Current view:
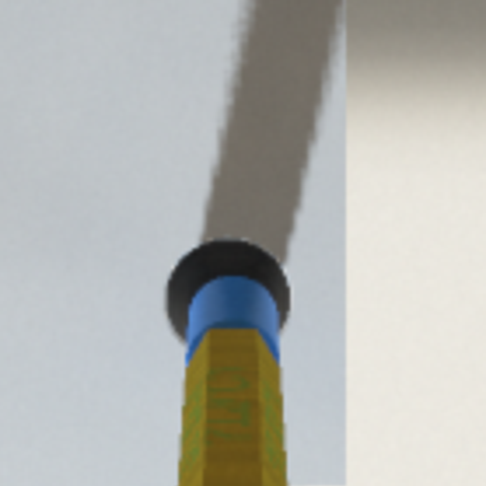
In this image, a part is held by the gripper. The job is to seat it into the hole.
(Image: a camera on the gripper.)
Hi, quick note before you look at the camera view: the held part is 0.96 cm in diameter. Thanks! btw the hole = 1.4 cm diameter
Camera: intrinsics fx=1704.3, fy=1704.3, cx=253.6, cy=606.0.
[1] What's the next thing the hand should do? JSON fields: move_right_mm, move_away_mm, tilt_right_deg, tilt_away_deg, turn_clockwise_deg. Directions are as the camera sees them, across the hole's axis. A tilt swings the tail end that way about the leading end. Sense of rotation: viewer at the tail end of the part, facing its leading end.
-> {"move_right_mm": -0.6, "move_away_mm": 0.6, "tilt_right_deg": 0, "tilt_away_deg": 0, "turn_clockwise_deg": 0}
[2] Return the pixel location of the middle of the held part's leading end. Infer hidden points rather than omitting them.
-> (233, 315)
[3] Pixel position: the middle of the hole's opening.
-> (228, 300)
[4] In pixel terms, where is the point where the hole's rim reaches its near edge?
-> (227, 239)
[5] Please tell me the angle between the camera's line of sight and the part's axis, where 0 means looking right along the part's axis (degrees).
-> 20.6
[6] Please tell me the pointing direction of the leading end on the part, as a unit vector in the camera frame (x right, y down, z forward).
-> [-0.01, -0.50, 0.86]
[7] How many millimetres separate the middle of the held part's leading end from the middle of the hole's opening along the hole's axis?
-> 6 mm
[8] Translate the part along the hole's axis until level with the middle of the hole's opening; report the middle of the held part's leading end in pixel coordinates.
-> (232, 295)
